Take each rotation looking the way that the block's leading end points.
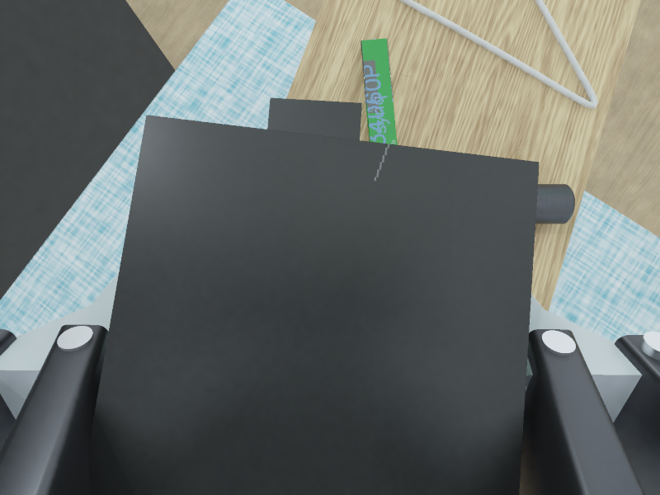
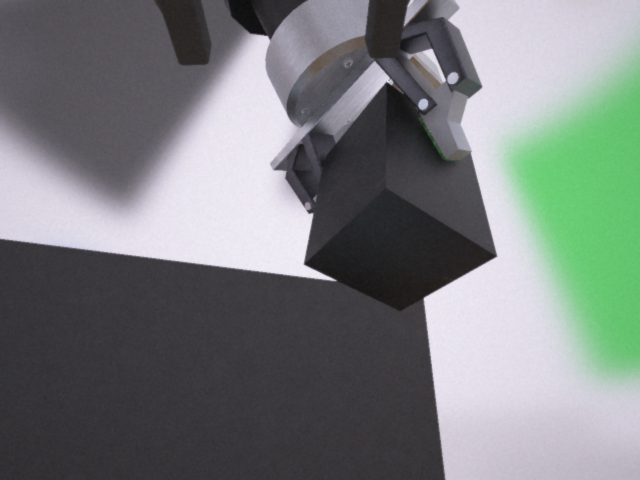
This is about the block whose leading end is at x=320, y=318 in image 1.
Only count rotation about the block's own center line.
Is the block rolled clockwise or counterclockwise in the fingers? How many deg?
6° clockwise
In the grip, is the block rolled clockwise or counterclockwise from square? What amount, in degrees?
6° clockwise
